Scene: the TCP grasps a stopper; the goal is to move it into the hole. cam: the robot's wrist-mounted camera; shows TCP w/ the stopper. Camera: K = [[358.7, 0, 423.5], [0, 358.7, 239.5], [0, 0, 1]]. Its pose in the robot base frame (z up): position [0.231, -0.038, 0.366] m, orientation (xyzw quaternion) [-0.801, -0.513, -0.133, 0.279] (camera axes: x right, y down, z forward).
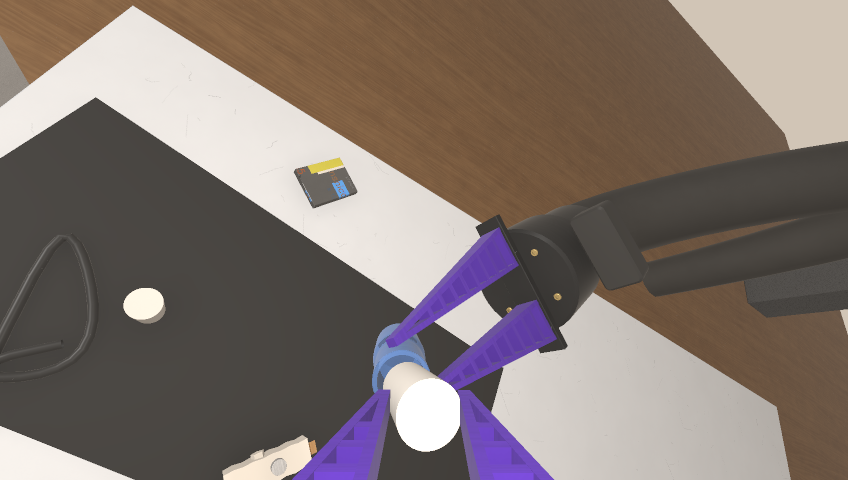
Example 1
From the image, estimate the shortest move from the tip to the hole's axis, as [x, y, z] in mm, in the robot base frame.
[-0.9, -1.4, -0.7]
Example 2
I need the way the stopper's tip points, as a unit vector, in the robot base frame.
[-0.08, 0.32, -0.95]
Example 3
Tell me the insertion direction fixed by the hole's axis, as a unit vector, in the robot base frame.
[0.00, 0.47, -0.88]
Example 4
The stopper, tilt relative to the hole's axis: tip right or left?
Left
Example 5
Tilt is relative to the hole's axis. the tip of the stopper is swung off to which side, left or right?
left
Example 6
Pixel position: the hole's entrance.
x=401, y=380
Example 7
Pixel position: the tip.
x=406, y=386
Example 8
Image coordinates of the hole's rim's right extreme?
x=426, y=379
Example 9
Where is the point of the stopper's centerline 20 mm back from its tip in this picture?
x=418, y=400
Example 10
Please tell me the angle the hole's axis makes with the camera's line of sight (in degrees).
14.3
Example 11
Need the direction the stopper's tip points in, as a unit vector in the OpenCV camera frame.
[-0.27, 0.12, 0.96]
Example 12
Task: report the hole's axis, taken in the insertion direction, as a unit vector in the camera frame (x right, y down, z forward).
[-0.09, 0.12, 0.99]
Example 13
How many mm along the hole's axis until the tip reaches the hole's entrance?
Can't tell exactly when looking along the axis: roughly 3 to 21 mm. A side view would help.
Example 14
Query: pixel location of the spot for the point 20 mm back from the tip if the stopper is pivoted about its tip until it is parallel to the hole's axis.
x=408, y=401
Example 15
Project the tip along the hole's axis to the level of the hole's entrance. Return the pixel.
x=405, y=380
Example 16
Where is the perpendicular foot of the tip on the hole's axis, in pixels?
x=402, y=386
